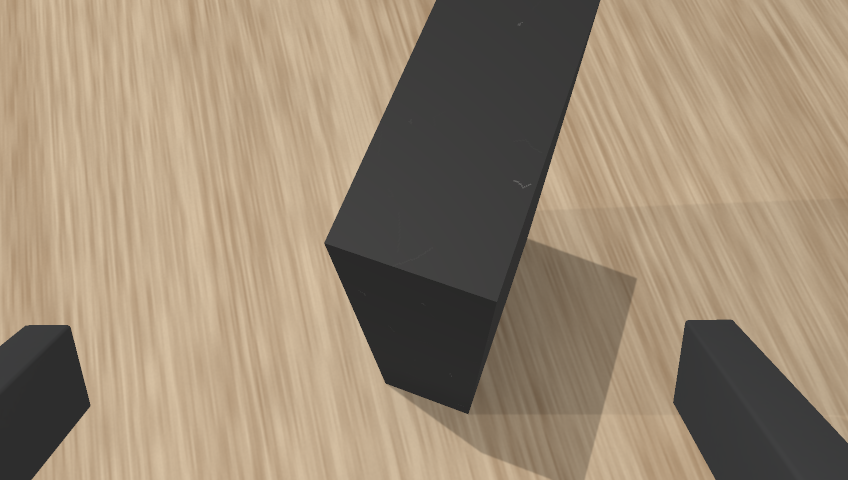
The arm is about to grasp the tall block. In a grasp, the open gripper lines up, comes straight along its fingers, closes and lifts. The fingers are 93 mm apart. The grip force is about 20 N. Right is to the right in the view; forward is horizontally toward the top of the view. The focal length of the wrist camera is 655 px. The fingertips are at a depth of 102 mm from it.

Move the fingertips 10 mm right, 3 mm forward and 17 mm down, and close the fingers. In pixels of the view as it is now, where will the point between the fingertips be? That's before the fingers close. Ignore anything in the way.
(439, 369)

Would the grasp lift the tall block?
No.

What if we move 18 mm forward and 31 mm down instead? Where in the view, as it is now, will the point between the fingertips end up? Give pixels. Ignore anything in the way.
(392, 312)

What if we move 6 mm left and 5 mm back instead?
(338, 397)
